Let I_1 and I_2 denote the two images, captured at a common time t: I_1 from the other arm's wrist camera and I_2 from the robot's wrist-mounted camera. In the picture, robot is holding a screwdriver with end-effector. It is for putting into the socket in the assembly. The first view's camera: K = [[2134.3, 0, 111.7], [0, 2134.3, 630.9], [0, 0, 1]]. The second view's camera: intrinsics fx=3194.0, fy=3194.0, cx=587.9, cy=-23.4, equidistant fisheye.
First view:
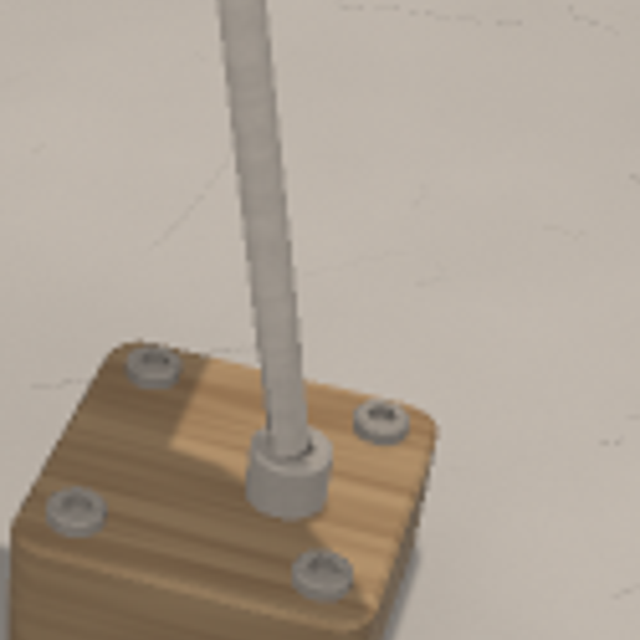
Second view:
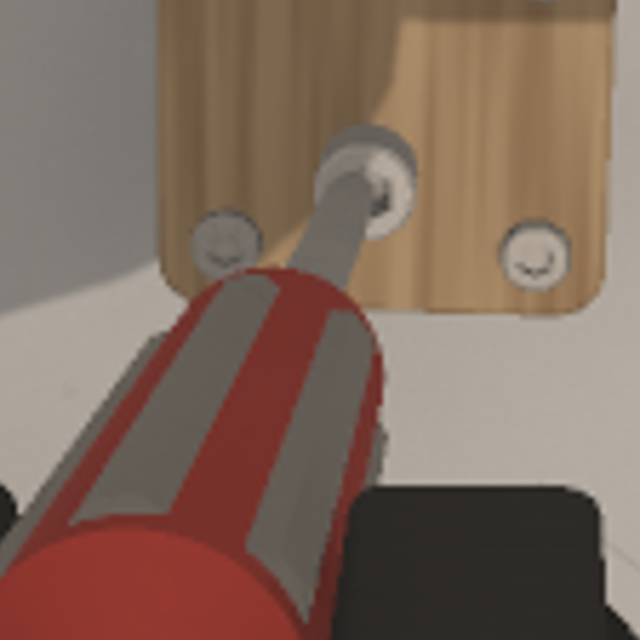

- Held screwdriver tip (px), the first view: x=289, y=446
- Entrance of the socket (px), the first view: x=292, y=444
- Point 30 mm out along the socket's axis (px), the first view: x=335, y=158
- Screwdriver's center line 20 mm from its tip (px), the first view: x=268, y=254
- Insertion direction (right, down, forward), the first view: [-0.06, 0.73, 0.68]
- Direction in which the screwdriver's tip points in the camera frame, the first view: [0.14, 0.77, 0.62]
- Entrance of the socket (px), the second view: x=364, y=194
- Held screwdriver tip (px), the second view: x=351, y=195
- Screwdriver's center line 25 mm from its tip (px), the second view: x=334, y=233
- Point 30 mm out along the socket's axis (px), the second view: x=340, y=336
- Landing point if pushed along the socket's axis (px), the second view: x=351, y=193
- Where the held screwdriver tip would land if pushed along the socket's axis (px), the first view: x=289, y=450

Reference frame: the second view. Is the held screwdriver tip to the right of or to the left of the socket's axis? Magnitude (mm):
1.0 mm left

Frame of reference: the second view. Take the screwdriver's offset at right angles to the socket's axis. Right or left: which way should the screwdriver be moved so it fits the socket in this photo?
right

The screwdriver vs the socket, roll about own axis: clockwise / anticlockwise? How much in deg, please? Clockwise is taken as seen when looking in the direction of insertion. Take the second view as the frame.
Can't tell exactly from this view: somewhere between 13° clockwise and 15° anticlockwise. I'd look again from closer, or from another side.

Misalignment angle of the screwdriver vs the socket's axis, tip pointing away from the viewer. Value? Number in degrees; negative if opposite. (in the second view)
12

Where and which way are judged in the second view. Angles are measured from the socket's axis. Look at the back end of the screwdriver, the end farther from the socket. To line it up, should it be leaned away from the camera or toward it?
Away

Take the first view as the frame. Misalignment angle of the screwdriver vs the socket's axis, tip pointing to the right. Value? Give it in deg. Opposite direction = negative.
12
